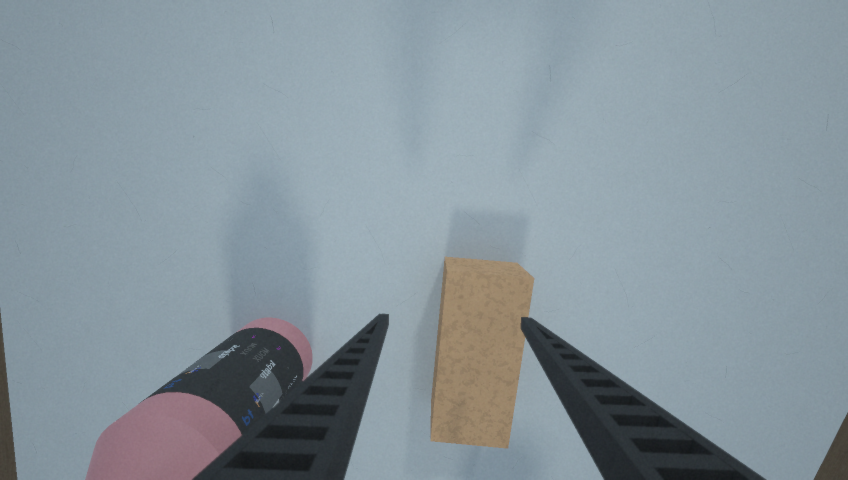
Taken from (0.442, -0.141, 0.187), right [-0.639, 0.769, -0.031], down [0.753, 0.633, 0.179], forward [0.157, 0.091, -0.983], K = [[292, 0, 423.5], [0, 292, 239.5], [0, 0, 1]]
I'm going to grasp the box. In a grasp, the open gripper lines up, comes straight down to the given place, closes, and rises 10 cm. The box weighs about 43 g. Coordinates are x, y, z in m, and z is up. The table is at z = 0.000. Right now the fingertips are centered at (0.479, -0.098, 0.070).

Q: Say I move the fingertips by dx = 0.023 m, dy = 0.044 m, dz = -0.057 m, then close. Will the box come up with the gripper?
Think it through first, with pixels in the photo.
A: Open fingertips: (432, 346) and (519, 348)
Their height above the table: 0.013 m
Way in: clear.
The fingers overlap it by 0.020 m from their tips.
Width at the pads: 0.047 m
Once gripped, the pads press on it head-on.
Weight: about 43 g
Center of mass: (475, 349), 0.001 m horizontally from the middle of where it's gripped
The pads can hold that.
Answer: Yes

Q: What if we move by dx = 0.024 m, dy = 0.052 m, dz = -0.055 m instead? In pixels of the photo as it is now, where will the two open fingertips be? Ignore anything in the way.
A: (441, 356) and (529, 359)

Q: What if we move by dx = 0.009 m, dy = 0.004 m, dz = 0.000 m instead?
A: (383, 340) and (513, 344)

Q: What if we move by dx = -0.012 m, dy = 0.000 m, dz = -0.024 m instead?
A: (410, 282) and (522, 284)

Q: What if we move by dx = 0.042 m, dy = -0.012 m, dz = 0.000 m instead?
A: (310, 369) and (436, 373)

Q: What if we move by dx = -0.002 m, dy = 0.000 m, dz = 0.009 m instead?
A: (388, 325) and (531, 329)

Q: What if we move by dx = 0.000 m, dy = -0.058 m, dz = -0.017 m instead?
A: (297, 227) and (417, 229)

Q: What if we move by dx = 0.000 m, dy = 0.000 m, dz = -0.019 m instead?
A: (394, 301) and (509, 304)

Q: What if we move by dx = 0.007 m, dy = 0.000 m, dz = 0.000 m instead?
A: (378, 331) and (508, 335)
